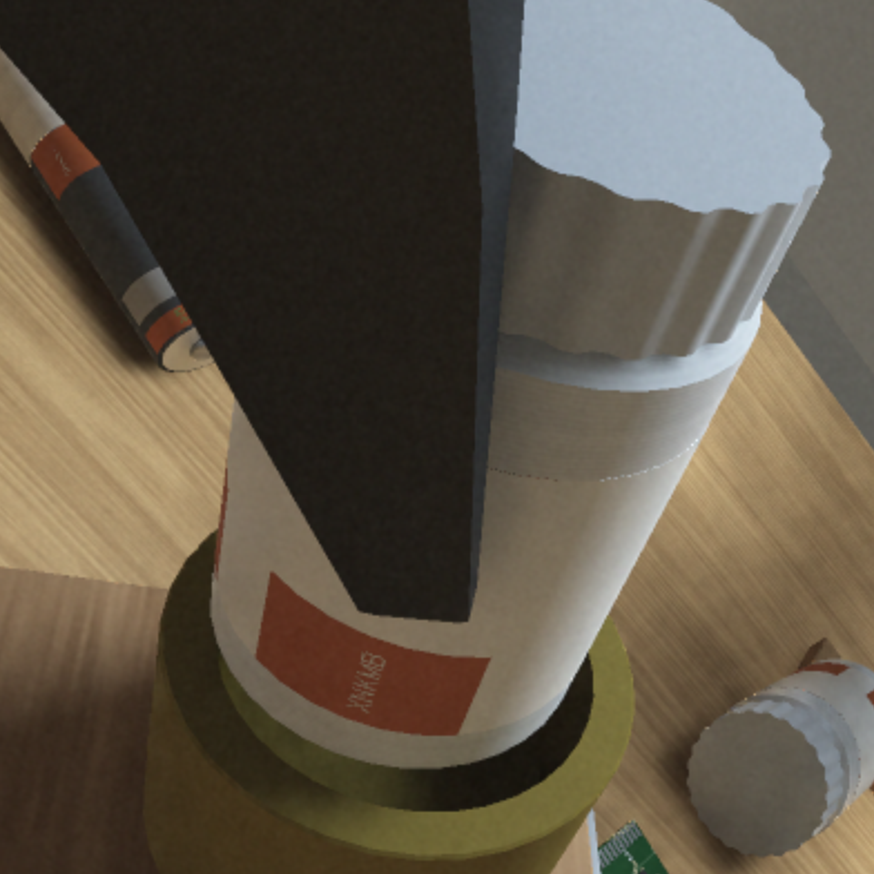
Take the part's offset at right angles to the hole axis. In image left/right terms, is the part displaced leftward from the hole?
Yes
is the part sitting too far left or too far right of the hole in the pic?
too far left
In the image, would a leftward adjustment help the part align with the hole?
No
